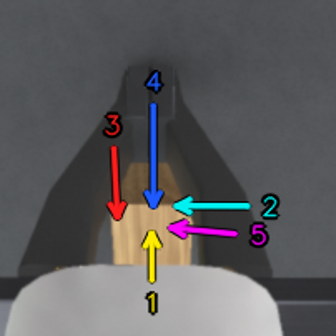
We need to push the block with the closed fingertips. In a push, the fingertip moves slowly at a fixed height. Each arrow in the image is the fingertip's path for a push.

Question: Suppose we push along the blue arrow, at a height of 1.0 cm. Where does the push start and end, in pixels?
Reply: From (153, 105) to (153, 205)

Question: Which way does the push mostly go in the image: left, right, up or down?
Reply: down

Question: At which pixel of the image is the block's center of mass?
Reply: (152, 217)

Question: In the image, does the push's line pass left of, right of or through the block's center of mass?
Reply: Through it

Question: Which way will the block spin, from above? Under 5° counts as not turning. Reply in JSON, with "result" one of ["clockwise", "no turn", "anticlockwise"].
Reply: {"result": "no turn"}
